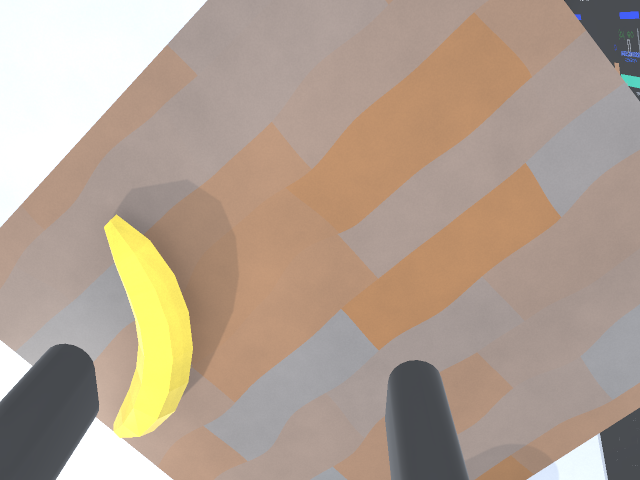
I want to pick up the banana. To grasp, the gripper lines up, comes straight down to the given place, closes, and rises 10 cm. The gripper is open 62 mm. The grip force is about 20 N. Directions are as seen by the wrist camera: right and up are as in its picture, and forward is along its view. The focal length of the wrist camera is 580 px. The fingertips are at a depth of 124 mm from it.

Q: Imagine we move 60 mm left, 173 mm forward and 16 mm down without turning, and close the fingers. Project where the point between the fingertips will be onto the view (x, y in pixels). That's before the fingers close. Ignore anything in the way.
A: [170, 335]

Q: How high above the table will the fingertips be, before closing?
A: 7 mm

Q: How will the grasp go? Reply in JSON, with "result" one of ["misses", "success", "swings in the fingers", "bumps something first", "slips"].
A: {"result": "success"}
